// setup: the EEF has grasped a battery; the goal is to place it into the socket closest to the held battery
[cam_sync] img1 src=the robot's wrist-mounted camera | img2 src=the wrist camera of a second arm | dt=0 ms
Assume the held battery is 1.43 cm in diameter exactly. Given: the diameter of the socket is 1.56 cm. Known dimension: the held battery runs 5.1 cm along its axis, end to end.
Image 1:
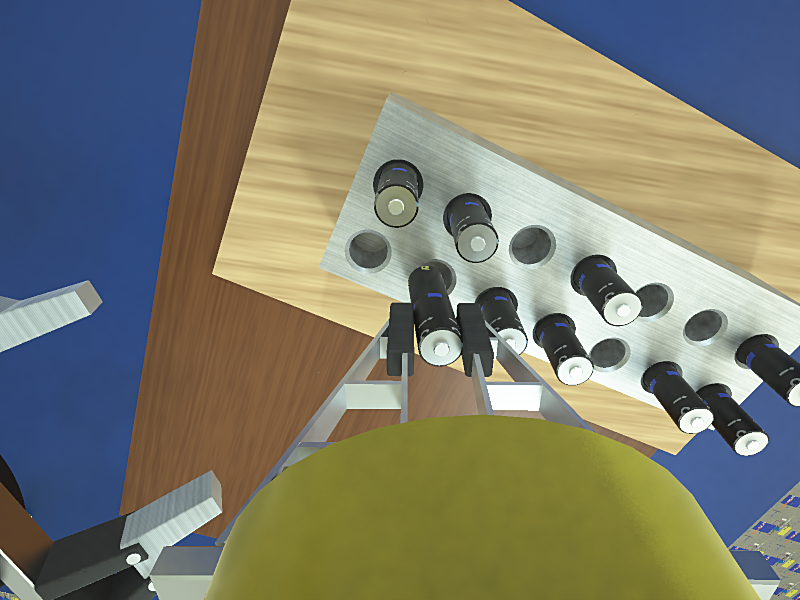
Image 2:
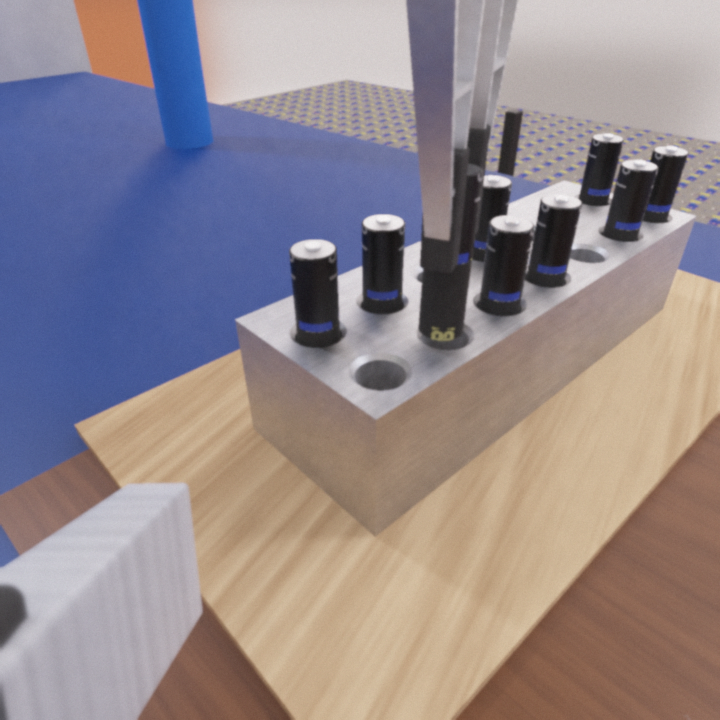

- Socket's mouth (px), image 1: [433, 280]
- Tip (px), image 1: [425, 281]
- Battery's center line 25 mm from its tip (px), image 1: [432, 310]
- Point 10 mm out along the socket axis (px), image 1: [434, 290]
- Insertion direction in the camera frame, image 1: [0.00, -0.47, 0.89]
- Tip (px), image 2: [440, 330]
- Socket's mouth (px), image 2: [445, 333]
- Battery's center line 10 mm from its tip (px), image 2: [443, 301]
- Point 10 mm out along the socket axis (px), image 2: [447, 307]
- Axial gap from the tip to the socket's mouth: 3.3 mm
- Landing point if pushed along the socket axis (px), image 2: [439, 338]
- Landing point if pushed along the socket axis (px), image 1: [425, 278]

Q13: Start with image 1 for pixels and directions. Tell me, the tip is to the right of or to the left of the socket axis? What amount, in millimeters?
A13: Left, 3.5 mm

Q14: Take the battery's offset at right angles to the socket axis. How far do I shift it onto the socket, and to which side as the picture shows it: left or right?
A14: 3.5 mm to the right

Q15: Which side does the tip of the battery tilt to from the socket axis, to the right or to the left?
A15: Left

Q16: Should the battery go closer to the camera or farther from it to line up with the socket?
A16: Farther

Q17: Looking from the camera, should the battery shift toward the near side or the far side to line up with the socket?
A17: Far side
